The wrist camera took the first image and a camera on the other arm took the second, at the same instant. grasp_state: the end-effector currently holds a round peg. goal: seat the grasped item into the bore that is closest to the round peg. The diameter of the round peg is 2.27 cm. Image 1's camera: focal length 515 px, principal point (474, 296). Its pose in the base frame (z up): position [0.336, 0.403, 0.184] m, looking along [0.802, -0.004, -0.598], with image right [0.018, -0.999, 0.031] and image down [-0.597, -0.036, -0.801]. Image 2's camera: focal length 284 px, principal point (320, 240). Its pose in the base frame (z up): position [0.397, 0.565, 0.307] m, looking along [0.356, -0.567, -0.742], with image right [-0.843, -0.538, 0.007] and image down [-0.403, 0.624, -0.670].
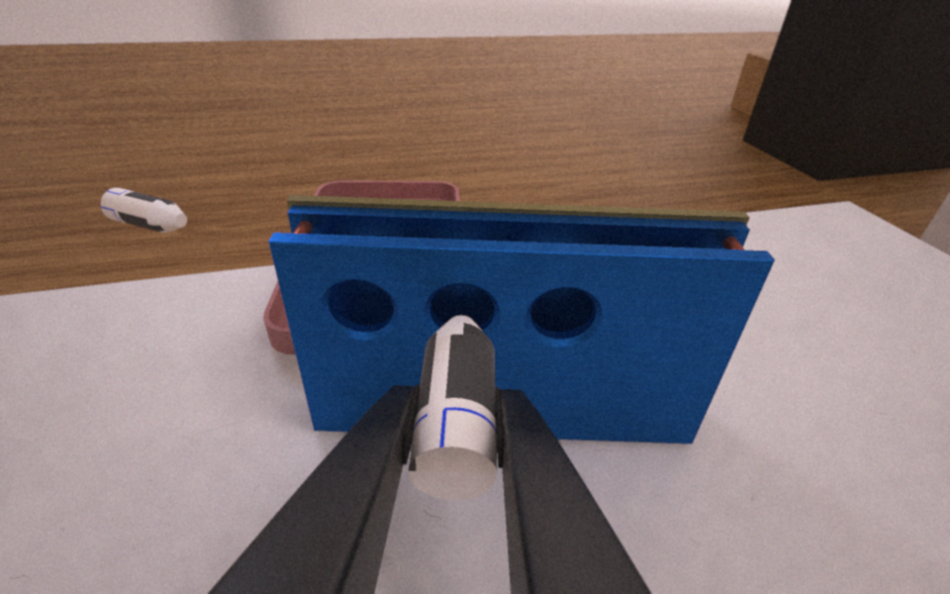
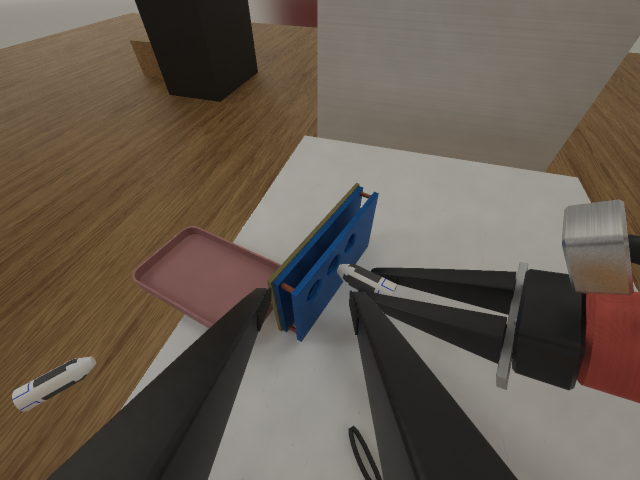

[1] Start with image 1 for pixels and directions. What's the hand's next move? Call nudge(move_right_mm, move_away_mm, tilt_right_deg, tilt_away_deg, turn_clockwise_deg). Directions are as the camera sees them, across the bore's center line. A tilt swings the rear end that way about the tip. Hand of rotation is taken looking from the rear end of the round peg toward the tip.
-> nudge(-0.1, 0.0, 0, 0, 0)
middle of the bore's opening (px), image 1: (461, 314)
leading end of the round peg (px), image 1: (461, 326)
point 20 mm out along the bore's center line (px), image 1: (459, 353)
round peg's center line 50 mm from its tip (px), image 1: (454, 445)
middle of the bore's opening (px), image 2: (333, 265)
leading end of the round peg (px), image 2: (339, 268)
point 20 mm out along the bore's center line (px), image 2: (350, 274)
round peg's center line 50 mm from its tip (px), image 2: (383, 290)
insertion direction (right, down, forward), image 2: [-0.84, -0.40, 0.36]
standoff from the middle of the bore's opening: 6.3 mm
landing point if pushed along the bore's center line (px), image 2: (333, 265)
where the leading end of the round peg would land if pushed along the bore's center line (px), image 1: (462, 314)
